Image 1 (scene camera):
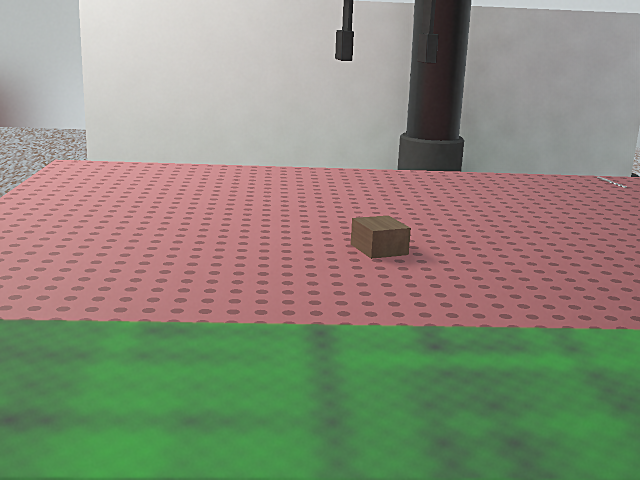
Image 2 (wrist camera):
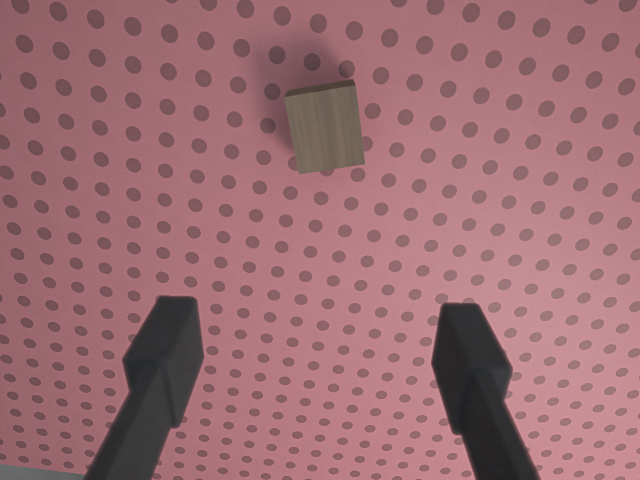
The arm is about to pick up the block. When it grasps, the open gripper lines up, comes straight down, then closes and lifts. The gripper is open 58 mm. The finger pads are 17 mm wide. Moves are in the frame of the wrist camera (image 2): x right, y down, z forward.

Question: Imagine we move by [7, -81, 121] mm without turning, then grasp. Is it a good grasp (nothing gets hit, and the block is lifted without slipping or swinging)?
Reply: Yes.

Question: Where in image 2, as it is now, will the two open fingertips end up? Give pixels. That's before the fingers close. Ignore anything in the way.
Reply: [276, 127] and [387, 129]

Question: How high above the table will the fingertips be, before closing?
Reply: 3 mm

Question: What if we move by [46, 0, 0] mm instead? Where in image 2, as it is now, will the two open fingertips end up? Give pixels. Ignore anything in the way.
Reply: [387, 329] and [621, 334]

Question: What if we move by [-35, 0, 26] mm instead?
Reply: [110, 311] and [298, 316]

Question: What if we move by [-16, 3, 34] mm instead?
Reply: [181, 316] and [360, 321]
